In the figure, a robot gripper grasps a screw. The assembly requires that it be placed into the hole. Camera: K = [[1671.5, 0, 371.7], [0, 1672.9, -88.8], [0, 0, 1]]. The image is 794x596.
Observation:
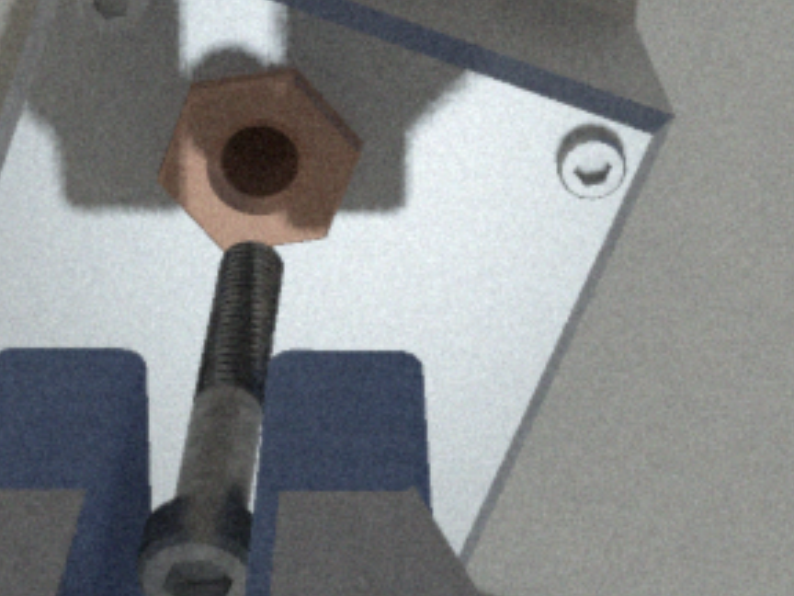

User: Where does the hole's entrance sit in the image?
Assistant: (259, 167)
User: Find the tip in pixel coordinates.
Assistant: (252, 264)
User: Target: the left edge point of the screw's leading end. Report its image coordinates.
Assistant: (220, 260)
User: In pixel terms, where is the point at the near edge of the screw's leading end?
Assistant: (255, 239)
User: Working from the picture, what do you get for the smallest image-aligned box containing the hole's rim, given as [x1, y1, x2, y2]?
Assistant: [219, 131, 298, 203]
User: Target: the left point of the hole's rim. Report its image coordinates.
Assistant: (219, 162)
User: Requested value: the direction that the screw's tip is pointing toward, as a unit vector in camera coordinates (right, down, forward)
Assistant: [0.05, -0.46, 0.89]
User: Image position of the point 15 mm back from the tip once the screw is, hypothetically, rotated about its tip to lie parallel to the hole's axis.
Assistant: (238, 372)
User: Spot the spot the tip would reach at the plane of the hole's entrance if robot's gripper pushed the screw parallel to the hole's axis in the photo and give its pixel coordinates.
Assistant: (258, 216)
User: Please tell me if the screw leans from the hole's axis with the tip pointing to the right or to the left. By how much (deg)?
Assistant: 1.4° right
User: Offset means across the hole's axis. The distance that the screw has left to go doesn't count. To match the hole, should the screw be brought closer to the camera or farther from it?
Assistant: Closer
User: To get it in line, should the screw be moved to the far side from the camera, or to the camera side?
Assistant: To the camera side, 4 mm.
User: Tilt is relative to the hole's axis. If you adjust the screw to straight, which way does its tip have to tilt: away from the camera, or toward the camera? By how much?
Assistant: Away from the camera, 11.2 degrees
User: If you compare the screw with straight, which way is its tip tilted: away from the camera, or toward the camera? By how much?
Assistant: Toward the camera, 11.2 degrees
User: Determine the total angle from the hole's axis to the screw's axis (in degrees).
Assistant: 11.3
